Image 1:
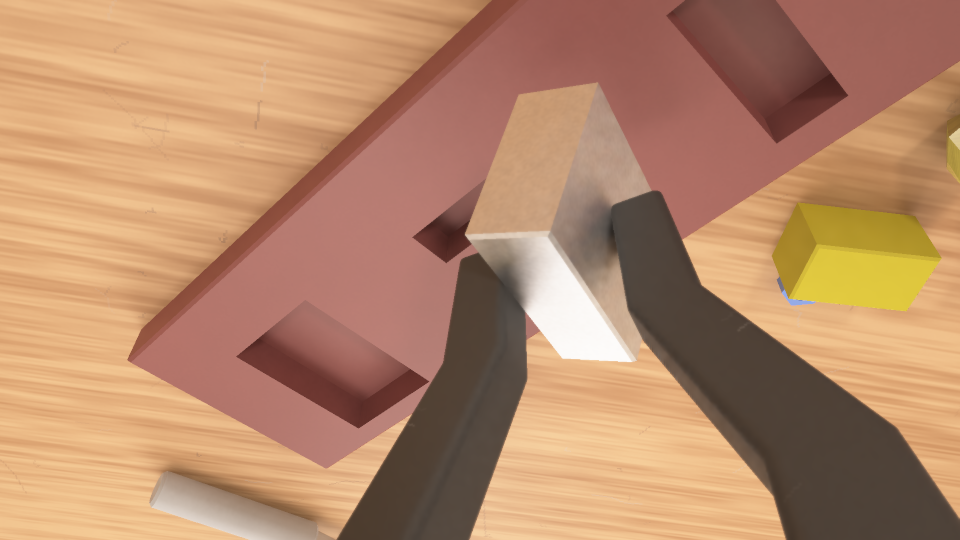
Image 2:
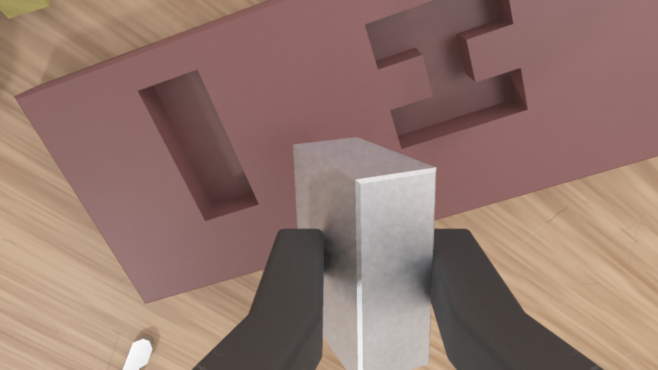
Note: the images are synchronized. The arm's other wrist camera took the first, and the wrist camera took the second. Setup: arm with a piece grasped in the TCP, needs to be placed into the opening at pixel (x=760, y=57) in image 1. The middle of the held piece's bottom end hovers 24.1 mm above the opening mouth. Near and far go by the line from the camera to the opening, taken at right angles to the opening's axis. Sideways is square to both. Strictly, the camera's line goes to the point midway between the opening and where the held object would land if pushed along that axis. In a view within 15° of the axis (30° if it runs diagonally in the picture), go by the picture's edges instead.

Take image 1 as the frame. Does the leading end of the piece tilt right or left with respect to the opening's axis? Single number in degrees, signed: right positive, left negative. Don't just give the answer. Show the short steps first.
Leading end at [599, 161]
20 mm back along its center line: [570, 257]
If it were straight, that would be at [611, 235]
The difference has a component of 49.9 px left
At about 6.45 px/mm, that's 49.9 / 6.45 = 7.7 mm
Its rear end leans asin(7.7 / 20) = 23° that way, so its leading end points right
Answer: 23
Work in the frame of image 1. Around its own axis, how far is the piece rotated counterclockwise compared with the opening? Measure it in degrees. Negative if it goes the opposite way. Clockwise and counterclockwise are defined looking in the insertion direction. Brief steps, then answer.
Across its leading end, its midline runs from [565, 164] to [634, 158]
Matched to the opening, that would run from [571, 172] to [628, 150]
So it's rolled about 19° clockwise
Answer: -19
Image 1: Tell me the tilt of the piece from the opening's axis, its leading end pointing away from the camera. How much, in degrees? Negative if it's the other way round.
-10
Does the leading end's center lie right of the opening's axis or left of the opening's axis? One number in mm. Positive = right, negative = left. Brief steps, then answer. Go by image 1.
Leading end at [599, 161], opening at [760, 57]
Gap along the axis ≈ 24.1 mm
Pushed straight in, it lands at [587, 91]
Its miss has a component of 174.9 px left
Scale that way ≈ 5.54 px/mm
Offset = 174.9 / 5.54 = 31.6 mm
Answer: -31.6
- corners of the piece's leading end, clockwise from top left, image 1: [524, 94], [597, 82], [665, 221], [600, 224]
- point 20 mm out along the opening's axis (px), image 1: [789, 112]
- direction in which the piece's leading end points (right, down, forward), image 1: [0.30, -0.83, 0.48]
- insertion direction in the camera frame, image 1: [0.02, -0.66, 0.75]
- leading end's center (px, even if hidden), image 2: [327, 223]
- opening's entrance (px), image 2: [201, 150]
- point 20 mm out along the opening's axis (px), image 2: [179, 185]
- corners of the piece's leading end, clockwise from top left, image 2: [294, 146], [353, 139], [355, 289], [303, 302]
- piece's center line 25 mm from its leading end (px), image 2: [385, 272]
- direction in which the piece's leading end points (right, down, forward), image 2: [-0.39, -0.26, 0.89]
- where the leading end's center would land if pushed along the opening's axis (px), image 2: [327, 176]
